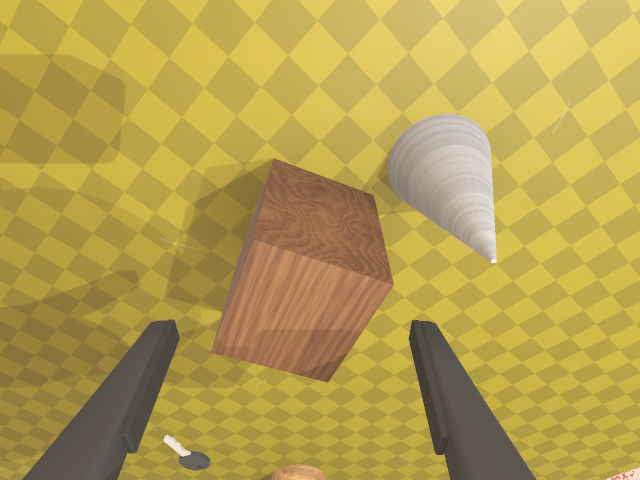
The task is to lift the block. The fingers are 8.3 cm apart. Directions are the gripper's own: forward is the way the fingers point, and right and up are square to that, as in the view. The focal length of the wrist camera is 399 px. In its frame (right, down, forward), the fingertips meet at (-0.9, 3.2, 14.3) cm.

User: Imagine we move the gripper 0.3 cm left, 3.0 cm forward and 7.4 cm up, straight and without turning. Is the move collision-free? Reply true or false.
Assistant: true

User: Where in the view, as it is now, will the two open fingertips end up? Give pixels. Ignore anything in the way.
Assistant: (147, 92) and (411, 92)

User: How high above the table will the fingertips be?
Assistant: 2.9 cm
